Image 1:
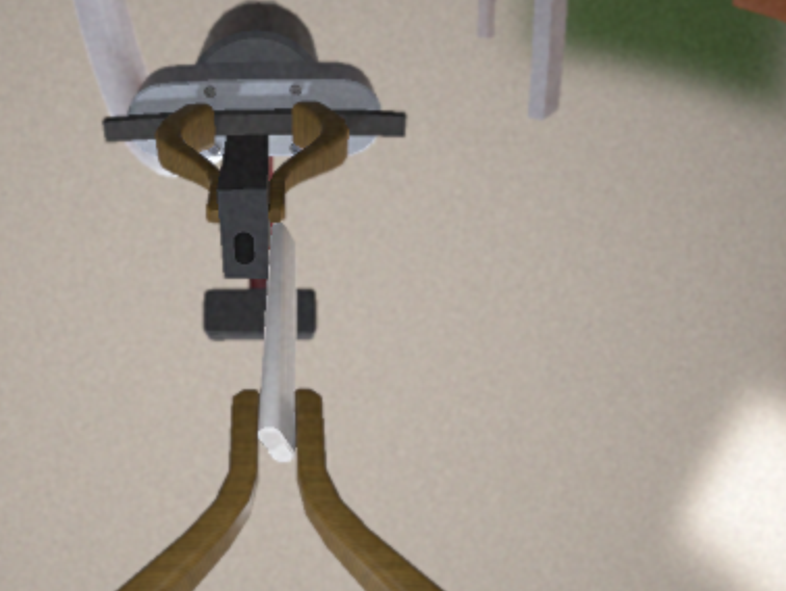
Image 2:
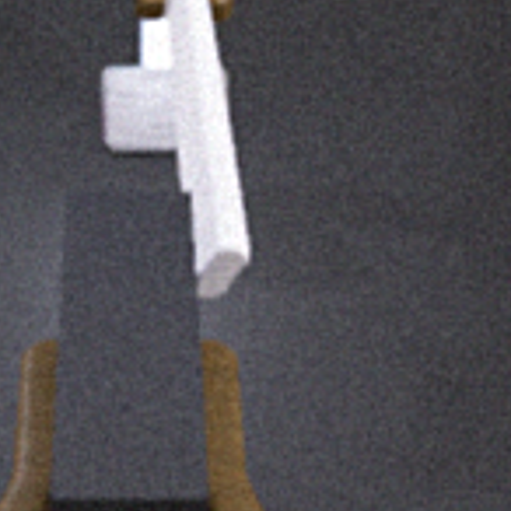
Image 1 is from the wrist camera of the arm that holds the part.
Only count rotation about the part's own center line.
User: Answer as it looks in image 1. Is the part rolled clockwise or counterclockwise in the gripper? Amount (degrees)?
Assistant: 27 degrees counterclockwise

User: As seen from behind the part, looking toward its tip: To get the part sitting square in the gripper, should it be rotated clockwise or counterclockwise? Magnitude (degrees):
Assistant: 27 degrees clockwise

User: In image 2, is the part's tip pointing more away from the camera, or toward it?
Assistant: toward

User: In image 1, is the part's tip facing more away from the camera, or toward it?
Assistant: away

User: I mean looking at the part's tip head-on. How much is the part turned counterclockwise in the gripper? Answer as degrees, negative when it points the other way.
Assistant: -27
